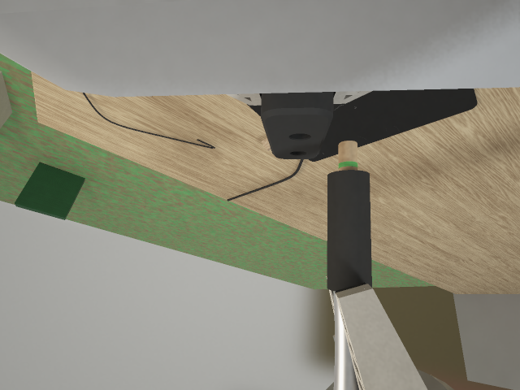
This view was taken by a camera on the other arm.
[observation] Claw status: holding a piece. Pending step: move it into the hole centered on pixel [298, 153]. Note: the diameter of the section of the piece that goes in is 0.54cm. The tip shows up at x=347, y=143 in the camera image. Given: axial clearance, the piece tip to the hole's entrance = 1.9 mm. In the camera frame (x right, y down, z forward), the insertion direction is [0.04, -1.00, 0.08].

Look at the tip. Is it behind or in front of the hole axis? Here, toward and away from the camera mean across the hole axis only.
In front
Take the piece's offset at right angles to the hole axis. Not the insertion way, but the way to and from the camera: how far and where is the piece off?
19 mm too close to the camera
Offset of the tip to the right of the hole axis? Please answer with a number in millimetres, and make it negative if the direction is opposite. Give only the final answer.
16
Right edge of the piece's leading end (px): x=357, y=143
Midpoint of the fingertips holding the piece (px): x=345, y=281
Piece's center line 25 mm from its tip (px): x=348, y=227
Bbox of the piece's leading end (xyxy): [338, 140, 357, 146]
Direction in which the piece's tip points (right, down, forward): [0.04, -0.99, 0.16]
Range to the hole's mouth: 10.5 cm
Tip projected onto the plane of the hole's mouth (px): x=347, y=137
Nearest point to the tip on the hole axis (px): x=298, y=158
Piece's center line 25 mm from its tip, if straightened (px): x=347, y=227
